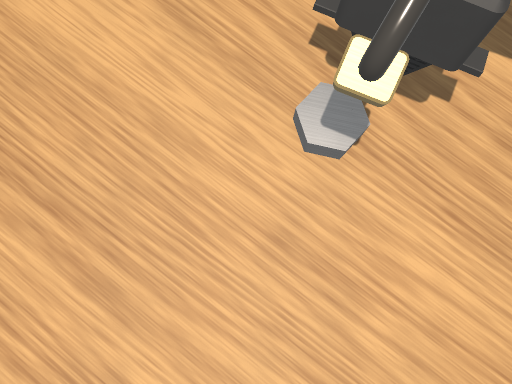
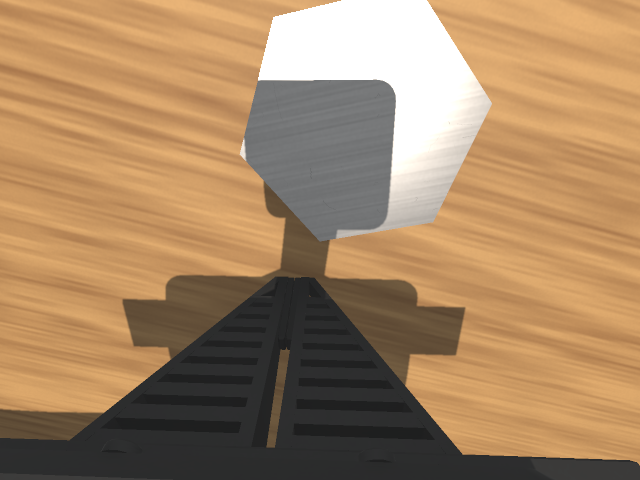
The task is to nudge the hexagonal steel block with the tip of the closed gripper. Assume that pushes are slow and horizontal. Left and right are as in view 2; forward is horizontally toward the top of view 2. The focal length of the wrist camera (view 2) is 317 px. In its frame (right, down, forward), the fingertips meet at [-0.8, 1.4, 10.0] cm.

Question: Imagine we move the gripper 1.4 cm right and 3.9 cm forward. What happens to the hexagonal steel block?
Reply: It slides along with almost no turn.

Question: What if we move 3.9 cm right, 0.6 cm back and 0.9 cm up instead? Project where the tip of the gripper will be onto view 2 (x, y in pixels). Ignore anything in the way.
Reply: [424, 317]

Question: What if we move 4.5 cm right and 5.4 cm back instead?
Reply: [419, 413]

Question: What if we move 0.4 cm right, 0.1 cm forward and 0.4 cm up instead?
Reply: [307, 284]

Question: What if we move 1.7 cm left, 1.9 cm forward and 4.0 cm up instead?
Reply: [173, 292]
